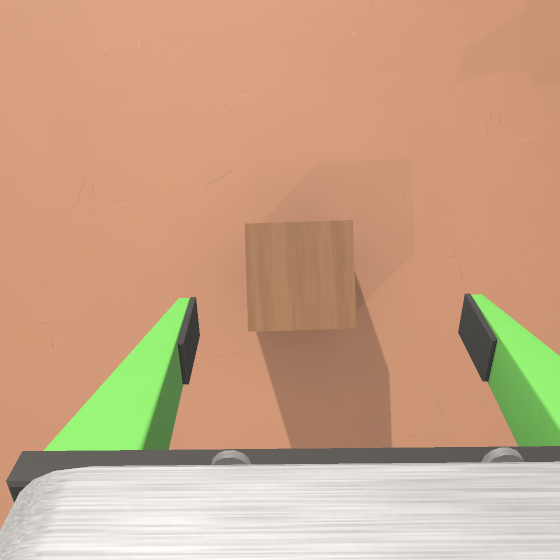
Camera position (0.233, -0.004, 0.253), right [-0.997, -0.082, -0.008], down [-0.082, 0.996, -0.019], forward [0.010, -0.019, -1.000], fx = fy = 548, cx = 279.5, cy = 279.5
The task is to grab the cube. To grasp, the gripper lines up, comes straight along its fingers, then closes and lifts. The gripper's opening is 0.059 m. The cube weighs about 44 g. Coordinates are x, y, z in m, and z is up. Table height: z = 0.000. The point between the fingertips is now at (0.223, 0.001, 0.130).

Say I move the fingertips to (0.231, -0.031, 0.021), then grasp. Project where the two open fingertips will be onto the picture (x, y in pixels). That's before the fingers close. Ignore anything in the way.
(225, 226) and (364, 225)

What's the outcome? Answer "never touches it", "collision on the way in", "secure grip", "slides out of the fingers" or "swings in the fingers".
secure grip
